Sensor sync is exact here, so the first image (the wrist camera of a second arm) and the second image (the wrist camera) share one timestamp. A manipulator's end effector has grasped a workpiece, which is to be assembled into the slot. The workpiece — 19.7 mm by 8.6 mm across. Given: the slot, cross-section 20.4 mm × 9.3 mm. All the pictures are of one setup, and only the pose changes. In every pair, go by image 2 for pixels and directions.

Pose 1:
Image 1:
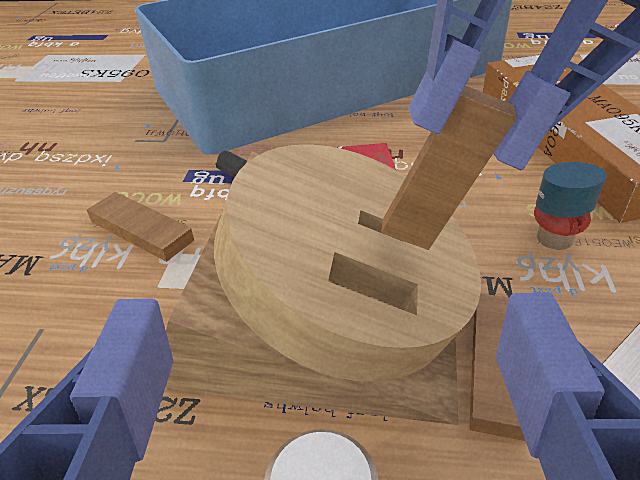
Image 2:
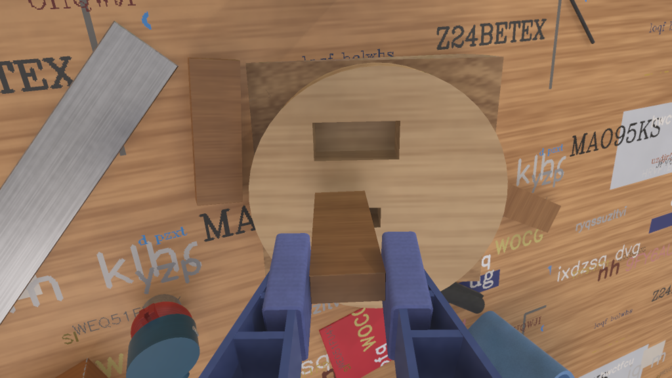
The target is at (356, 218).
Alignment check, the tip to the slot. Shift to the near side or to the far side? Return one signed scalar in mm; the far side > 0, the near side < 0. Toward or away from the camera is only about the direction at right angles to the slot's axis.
11.4

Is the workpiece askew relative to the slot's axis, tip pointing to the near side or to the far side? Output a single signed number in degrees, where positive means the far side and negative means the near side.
0

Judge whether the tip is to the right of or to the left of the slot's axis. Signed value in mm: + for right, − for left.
-6.5

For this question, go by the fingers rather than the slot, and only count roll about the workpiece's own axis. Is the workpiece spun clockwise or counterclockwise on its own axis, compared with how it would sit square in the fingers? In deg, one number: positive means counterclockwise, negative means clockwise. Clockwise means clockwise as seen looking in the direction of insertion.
1
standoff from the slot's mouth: 8.7 mm

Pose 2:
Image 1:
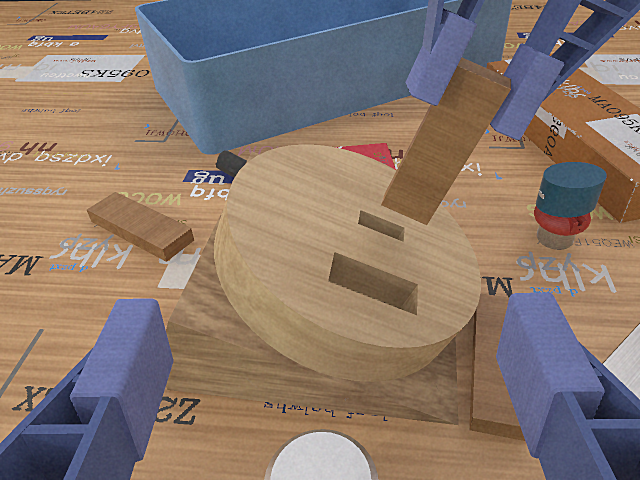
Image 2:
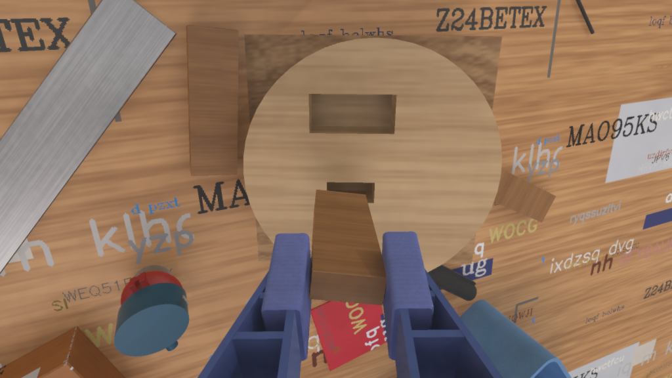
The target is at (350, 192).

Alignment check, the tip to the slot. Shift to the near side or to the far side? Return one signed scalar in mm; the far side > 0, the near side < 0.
0.8

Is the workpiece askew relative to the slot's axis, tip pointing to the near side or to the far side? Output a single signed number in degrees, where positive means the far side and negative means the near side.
0

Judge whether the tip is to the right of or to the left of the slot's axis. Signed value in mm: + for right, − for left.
-4.6

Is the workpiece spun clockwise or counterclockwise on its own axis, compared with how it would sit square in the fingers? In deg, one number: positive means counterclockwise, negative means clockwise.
-8
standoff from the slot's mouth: 12.6 mm

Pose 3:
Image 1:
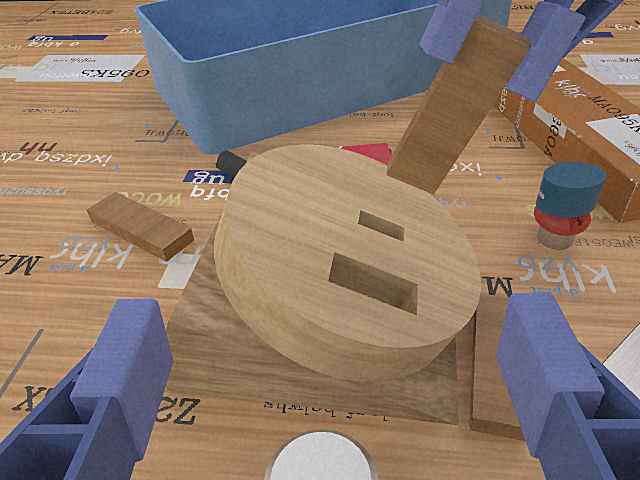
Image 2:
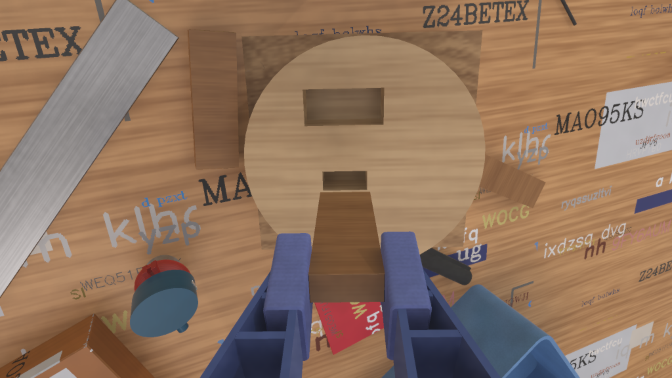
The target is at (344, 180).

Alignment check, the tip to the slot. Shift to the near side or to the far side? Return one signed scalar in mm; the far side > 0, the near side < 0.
0.0

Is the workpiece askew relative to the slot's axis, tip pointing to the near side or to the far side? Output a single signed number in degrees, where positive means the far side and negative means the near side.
0

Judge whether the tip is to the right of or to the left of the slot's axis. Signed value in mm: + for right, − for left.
0.0

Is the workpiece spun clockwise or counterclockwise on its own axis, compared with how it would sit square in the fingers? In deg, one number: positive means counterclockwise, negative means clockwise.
0
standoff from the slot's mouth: 26.2 mm

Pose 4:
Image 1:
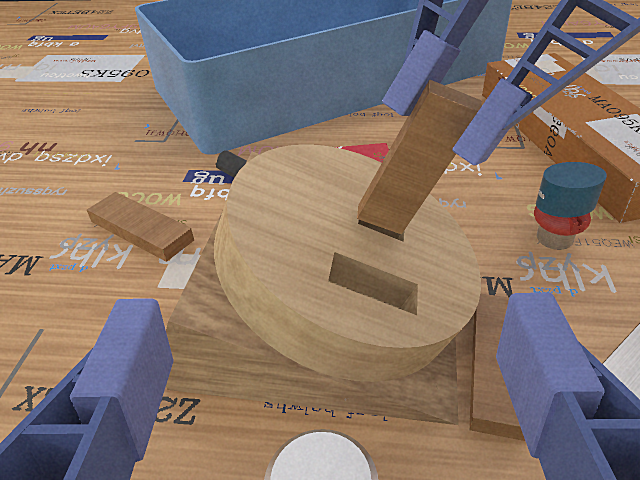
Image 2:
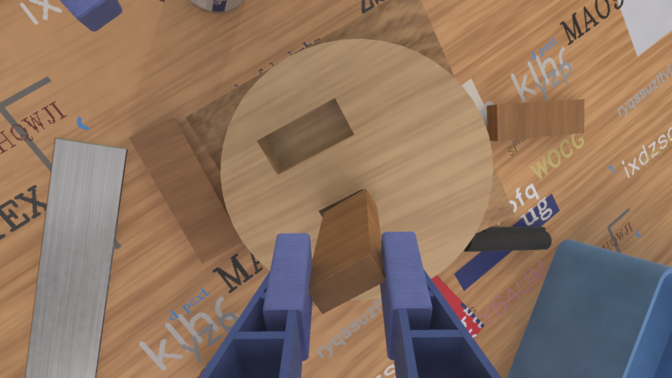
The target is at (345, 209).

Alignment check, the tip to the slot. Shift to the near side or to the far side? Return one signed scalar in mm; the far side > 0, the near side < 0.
1.1

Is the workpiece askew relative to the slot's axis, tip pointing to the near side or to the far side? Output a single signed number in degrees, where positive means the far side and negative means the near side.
2

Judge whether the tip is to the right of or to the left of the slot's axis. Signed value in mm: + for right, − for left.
1.8

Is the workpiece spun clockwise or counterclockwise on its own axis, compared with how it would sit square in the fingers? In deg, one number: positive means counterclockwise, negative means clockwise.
31
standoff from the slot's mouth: 2.5 mm

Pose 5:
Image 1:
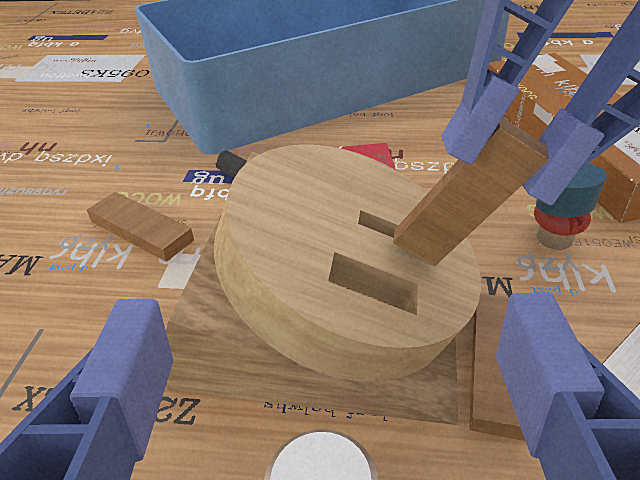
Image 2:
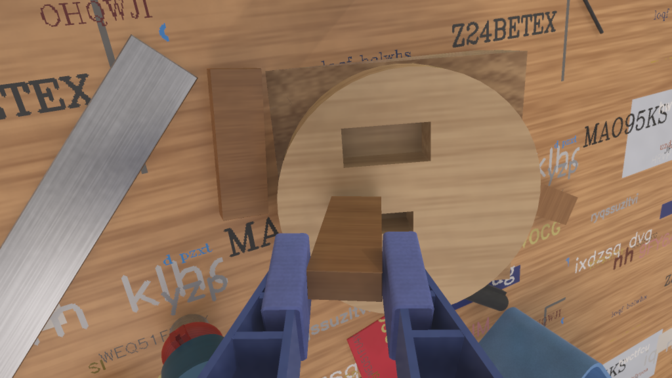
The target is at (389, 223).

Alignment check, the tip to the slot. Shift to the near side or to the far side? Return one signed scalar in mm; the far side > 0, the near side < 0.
13.2

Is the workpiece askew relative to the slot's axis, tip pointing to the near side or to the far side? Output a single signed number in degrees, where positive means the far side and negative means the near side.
4

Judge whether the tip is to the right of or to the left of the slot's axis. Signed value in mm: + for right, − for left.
-10.7

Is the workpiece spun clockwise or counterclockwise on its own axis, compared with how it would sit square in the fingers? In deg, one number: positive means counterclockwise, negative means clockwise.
0
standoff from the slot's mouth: 3.8 mm

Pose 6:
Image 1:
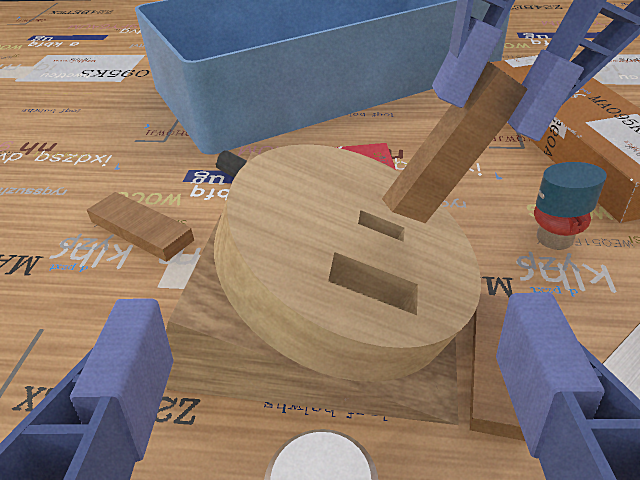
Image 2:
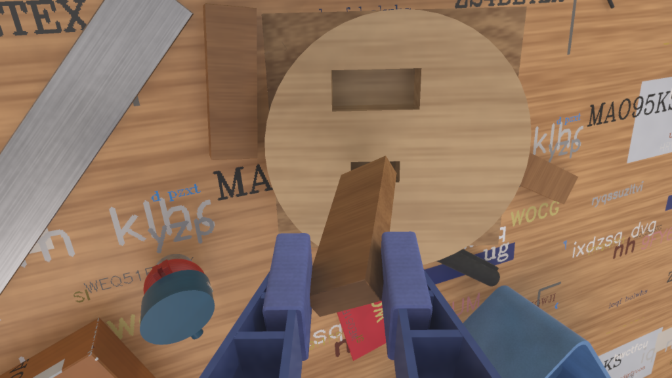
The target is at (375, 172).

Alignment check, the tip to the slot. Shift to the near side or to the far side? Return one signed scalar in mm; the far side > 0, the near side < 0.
4.4

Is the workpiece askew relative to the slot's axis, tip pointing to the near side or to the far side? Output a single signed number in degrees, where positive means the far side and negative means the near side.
-13

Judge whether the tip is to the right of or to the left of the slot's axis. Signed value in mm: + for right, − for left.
-2.8

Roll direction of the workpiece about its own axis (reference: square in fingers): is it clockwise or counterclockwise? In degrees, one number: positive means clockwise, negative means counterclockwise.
-31
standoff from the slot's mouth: 13.5 mm
